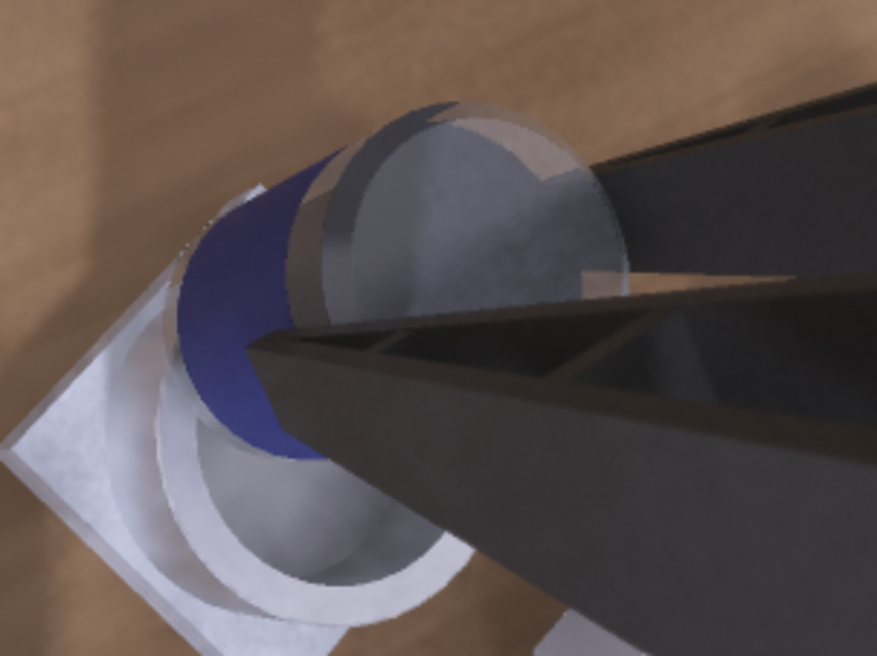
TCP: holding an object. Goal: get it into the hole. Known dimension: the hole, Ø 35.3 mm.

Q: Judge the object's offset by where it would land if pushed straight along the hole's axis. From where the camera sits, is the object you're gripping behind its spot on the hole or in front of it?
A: In front

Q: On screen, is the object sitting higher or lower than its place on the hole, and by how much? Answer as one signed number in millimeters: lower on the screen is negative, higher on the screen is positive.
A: +13 mm
